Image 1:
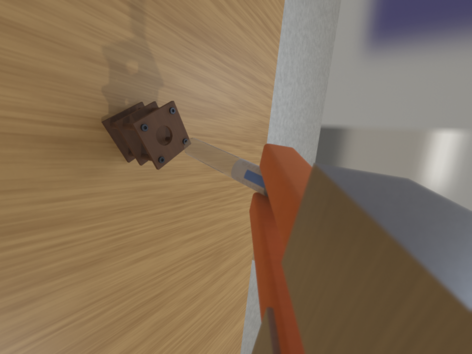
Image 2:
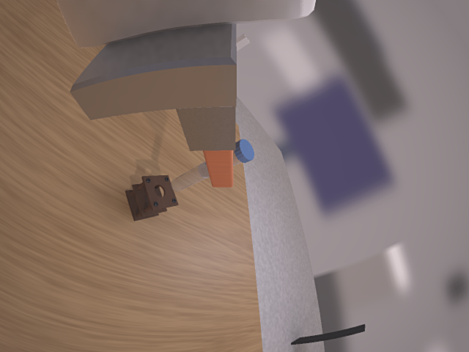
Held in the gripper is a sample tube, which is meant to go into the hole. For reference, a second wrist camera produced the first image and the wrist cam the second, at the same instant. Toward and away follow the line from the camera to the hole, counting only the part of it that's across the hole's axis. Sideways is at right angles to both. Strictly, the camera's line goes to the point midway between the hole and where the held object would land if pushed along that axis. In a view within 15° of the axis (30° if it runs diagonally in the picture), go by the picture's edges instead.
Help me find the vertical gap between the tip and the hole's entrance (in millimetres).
27.4 mm
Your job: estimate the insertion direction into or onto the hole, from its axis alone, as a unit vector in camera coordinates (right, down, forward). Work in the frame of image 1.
[-0.82, -0.17, 0.54]
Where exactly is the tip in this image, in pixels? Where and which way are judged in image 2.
(175, 185)
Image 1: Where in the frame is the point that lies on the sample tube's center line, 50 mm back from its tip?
(246, 172)
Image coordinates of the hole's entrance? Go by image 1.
(164, 135)
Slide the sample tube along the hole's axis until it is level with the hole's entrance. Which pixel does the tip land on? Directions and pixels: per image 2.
(160, 195)
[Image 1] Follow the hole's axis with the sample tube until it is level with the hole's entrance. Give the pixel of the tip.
(165, 143)
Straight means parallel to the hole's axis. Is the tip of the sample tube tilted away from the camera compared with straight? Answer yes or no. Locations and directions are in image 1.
yes
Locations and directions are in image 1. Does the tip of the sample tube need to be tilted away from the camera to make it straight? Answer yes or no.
no
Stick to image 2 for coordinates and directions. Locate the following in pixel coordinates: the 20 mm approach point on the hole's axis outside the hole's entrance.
(171, 183)
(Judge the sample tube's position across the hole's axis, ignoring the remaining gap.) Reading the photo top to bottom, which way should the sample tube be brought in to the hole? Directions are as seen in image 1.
Toward the top
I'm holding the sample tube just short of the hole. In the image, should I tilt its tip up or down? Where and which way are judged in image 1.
Down
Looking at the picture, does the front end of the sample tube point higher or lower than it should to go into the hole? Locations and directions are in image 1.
higher
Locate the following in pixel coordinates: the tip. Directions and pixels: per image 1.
(191, 146)
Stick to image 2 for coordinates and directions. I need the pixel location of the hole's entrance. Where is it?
(159, 190)
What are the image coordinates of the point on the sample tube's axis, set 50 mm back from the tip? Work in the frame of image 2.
(208, 168)
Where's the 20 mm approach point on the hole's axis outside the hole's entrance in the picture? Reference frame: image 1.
(183, 137)
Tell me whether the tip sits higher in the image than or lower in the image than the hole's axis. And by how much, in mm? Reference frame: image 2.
lower, 4.3 mm
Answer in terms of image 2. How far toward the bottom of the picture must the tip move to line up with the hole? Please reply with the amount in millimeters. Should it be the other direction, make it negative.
-4.3
